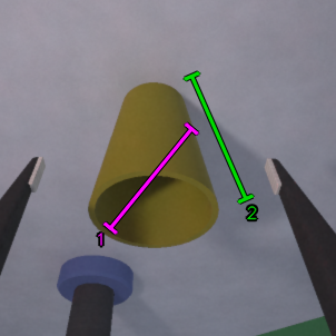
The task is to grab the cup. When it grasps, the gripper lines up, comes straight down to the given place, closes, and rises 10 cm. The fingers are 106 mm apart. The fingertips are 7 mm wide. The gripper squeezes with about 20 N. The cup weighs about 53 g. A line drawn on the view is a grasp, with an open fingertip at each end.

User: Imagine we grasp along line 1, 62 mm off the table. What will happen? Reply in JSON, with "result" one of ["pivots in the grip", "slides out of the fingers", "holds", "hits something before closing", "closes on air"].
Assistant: {"result": "holds"}
